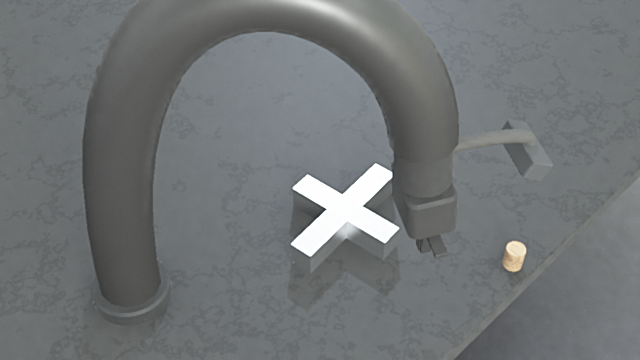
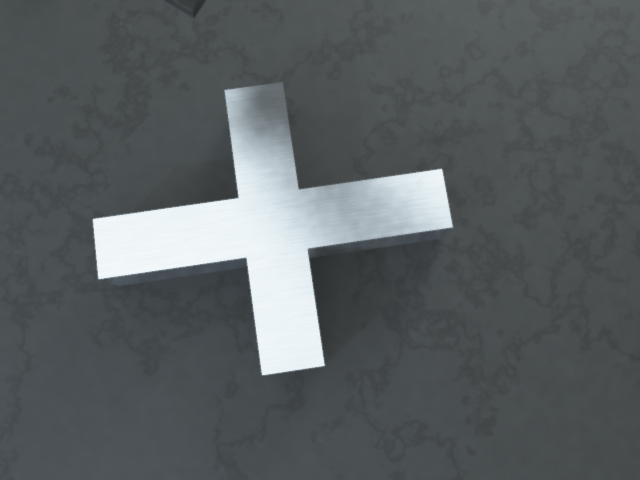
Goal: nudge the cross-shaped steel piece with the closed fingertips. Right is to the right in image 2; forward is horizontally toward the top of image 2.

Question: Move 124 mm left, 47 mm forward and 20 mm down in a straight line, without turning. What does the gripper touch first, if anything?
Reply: Nothing
